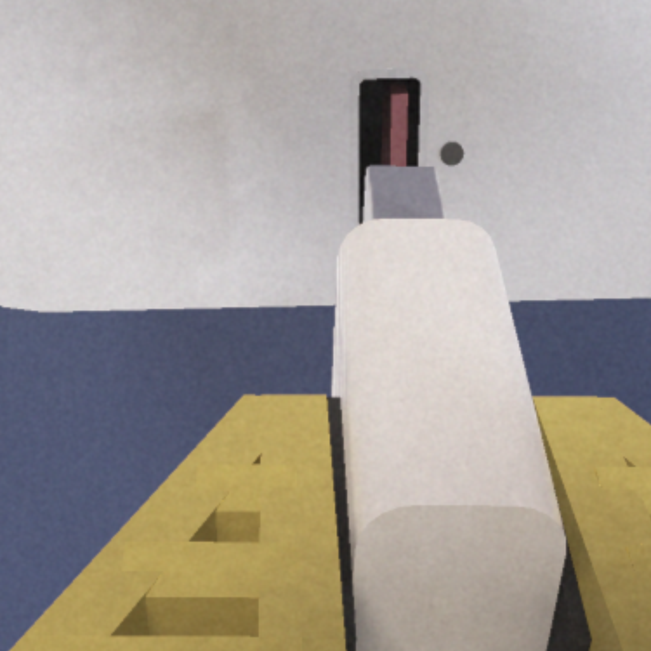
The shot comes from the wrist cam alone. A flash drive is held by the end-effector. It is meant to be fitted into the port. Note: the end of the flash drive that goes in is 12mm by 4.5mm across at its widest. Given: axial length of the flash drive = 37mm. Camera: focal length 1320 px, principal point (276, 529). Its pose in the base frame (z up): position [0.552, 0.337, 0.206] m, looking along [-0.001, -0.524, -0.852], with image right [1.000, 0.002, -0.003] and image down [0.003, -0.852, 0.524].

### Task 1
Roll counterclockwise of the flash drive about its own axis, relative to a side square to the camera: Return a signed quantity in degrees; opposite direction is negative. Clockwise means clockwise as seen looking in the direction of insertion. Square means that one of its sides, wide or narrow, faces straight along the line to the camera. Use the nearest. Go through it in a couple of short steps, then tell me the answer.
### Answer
Across its tip, its midline runs from (361, 248) to (429, 249)
Square to the camera, that would run from (361, 254) to (428, 244)
So it's rolled about 10° clockwise
So: -10

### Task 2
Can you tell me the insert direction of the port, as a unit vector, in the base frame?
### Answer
[0.00, 0.00, -1.00]

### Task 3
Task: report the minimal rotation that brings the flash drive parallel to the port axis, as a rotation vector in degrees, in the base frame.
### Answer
[-9, 0, 0]

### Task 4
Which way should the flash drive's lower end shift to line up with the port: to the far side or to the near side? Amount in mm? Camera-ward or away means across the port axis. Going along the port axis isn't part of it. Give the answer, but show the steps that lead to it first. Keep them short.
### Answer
Tip at (395, 249), port at (388, 154)
Gap along the axis ≈ 27.9 mm
Pushed straight in, it lands at (370, 136)
Its miss has a component of 22.2 px to the near side
Scale that way ≈ 11.72 px/mm
Offset = 22.2 / 11.72 = 1.9 mm
So: 1.9 mm to the far side

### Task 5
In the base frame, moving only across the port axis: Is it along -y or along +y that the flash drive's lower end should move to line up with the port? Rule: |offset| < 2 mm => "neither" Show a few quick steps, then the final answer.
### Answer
Move right ≈ 1.1 mm, along [0.96, 0.27, 0.00]
Move to the far side ≈ 1.9 mm, along [0.27, -0.96, 0.00]
y: 1.1 × 0.27 + 1.9 × -0.96 = -1.5 mm
So: neither

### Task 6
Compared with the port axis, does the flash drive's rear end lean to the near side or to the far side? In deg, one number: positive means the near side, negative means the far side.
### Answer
-8

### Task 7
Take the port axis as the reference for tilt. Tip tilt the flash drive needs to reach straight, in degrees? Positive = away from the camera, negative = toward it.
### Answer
+8°

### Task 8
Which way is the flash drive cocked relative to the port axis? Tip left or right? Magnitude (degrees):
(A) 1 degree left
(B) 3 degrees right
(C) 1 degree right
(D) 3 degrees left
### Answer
B

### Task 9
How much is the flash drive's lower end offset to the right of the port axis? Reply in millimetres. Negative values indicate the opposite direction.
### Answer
-1.1

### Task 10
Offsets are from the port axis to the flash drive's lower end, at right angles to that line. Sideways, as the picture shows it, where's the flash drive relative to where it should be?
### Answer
Too far left

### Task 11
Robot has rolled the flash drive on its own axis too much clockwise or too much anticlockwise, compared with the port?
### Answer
clockwise
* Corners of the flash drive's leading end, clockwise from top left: (366, 164), (436, 164), (421, 327), (356, 326)
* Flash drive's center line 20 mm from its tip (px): (417, 426)
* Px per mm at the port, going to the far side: 11.6
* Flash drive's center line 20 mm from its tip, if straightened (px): (422, 377)
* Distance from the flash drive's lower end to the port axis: 2.2 mm
